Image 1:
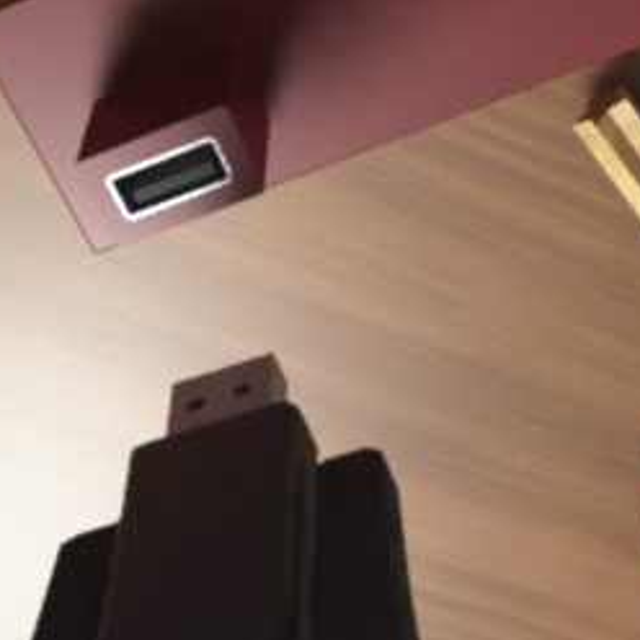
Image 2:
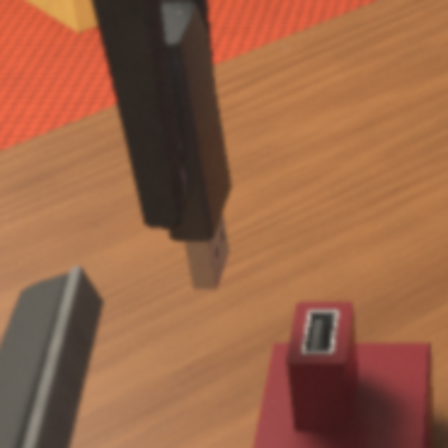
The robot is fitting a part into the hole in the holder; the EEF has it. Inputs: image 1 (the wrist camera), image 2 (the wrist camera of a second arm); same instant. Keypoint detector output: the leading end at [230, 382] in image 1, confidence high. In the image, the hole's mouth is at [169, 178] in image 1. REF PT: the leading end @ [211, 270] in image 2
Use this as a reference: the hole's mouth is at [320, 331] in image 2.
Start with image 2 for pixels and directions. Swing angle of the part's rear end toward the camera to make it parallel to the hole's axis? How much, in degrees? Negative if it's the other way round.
1
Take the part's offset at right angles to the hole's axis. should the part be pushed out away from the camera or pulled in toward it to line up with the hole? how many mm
pulled in toward the camera, 4.2 mm
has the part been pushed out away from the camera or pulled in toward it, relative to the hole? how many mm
pushed out away from the camera, 4.2 mm
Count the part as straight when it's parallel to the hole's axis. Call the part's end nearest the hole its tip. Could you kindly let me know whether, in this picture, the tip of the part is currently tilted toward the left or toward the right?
The tip is tilted toward the right.
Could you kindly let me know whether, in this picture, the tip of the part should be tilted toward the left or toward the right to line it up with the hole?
The tip should be tilted toward the left.
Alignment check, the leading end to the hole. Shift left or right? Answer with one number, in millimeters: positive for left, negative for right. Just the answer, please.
-18.1
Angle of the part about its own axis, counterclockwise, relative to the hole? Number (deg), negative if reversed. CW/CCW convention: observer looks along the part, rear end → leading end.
-2
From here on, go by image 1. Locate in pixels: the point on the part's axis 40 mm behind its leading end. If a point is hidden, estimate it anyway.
[207, 637]
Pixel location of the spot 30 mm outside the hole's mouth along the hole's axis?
[142, 324]
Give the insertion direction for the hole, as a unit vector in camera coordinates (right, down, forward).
[0.00, -0.64, 0.77]
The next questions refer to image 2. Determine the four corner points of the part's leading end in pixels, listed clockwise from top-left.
[206, 251], [230, 251], [217, 289], [192, 290]
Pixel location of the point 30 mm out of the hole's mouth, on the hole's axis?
[307, 192]
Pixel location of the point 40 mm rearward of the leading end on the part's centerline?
[176, 69]
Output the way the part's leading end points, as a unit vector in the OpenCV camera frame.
[0.08, 0.82, 0.57]
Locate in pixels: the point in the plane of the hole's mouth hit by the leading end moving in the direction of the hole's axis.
[220, 329]
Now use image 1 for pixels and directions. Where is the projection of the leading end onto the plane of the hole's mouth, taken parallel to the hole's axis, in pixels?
[236, 318]
